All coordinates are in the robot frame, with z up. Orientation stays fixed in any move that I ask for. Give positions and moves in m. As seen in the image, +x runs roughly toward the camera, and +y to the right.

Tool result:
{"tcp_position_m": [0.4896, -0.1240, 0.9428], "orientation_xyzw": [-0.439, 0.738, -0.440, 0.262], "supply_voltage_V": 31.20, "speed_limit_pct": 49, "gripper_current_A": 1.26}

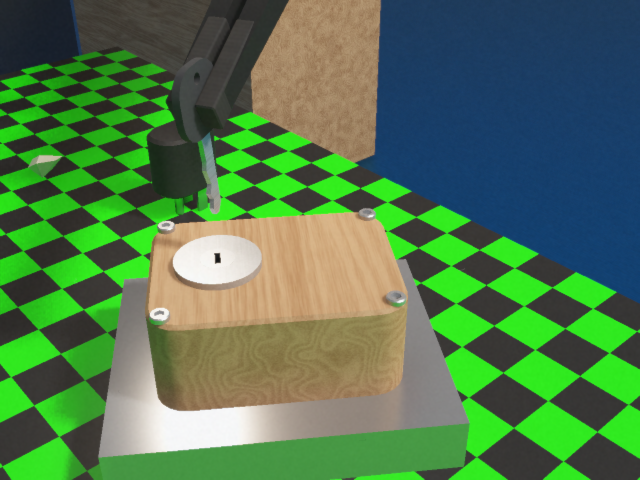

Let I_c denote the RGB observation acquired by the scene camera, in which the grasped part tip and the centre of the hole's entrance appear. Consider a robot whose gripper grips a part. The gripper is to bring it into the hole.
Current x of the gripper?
0.4896 m

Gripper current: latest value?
1.26 A
